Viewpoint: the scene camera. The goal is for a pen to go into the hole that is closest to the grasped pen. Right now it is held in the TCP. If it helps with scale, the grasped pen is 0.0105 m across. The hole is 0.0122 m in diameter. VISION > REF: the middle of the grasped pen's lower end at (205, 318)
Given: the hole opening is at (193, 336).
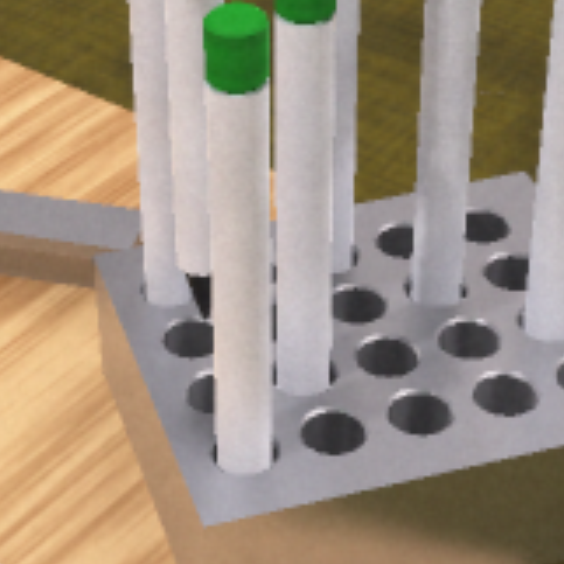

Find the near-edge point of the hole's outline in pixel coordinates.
(193, 355)
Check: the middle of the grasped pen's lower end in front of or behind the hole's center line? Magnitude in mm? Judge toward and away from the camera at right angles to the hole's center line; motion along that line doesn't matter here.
4 mm in front
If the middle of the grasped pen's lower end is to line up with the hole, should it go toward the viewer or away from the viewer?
Away
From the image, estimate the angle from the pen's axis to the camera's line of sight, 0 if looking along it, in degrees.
51
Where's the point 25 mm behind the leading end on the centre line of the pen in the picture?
(201, 217)
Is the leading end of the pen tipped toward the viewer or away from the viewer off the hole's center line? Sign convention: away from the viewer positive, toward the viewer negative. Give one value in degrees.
0
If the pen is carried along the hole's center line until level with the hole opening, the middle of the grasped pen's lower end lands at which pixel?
(206, 348)
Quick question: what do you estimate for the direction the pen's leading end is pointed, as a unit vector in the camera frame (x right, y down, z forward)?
[0.04, 0.81, 0.58]
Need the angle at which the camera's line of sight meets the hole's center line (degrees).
51
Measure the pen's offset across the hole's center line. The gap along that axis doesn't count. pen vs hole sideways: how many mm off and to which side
3 mm, right
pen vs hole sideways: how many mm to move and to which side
3 mm, left
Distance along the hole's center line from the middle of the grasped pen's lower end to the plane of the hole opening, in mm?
8 mm
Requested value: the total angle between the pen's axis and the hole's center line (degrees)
0
